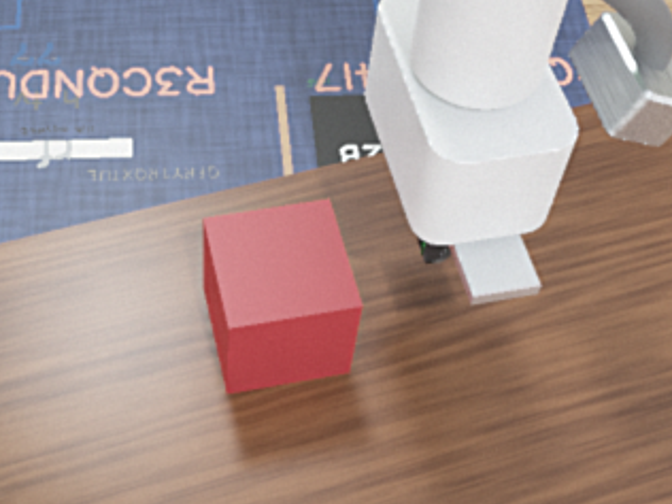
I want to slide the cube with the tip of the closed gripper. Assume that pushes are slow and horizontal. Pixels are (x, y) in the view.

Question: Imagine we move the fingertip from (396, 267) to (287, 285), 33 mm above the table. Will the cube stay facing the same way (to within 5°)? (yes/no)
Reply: yes
